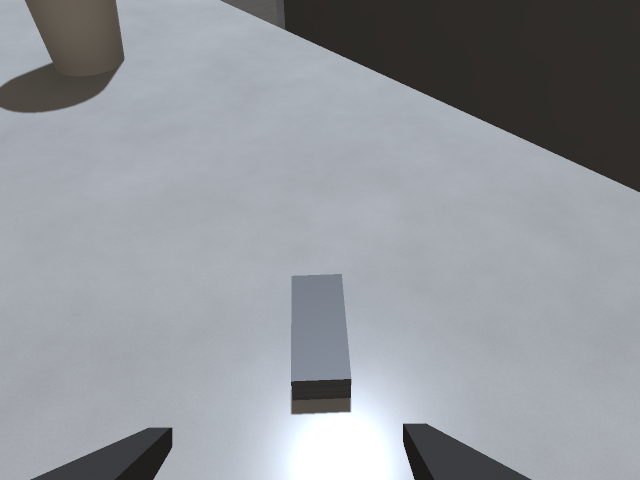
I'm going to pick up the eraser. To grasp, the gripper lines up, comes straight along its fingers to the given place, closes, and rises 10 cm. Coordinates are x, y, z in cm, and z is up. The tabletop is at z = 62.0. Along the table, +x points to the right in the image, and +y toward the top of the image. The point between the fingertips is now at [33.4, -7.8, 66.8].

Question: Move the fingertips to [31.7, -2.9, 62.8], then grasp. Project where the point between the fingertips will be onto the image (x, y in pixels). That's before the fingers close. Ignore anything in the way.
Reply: [252, 371]

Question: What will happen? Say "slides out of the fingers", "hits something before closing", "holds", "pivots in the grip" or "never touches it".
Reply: hits something before closing

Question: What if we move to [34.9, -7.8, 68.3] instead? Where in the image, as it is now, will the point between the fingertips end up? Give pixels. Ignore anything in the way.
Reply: [350, 398]

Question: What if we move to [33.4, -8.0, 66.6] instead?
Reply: [287, 448]

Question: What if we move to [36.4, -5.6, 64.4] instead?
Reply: [394, 411]

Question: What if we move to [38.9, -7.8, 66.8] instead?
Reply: [516, 432]

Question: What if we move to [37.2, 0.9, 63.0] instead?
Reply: [396, 288]
